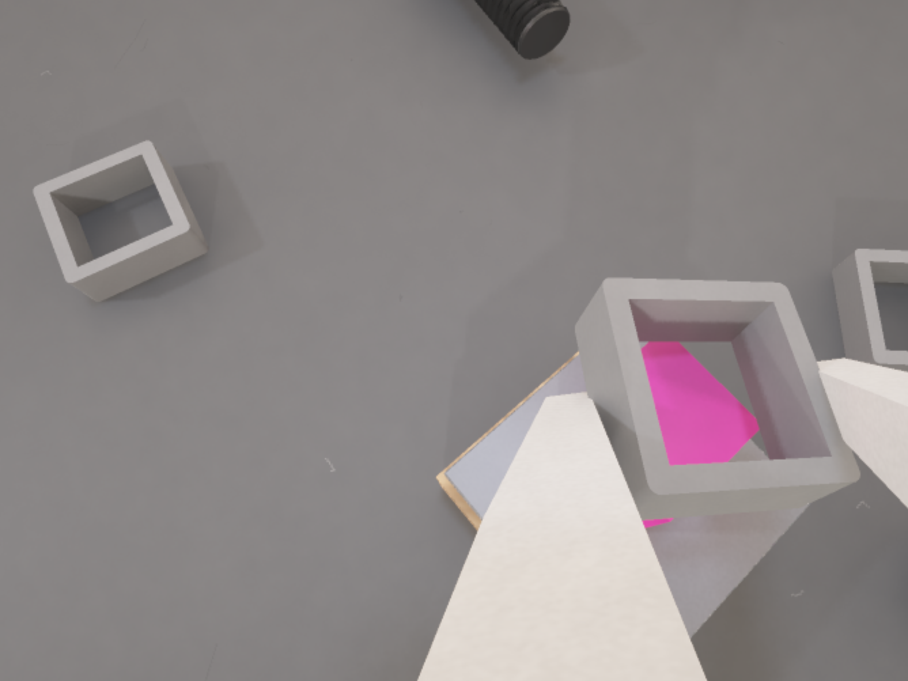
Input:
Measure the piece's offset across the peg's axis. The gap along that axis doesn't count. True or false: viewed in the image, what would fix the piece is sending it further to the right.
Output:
False
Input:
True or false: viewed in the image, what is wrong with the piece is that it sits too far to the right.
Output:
True
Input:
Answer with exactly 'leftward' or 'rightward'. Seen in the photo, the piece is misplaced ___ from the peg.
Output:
rightward
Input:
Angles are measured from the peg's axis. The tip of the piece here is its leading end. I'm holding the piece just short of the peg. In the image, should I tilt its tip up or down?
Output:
Up
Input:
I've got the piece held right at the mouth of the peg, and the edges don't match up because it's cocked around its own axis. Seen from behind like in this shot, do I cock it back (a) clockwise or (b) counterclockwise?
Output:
b
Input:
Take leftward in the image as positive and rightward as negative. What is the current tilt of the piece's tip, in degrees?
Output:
12°
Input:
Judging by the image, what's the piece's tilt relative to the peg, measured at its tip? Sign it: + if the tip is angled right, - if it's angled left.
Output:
-12°
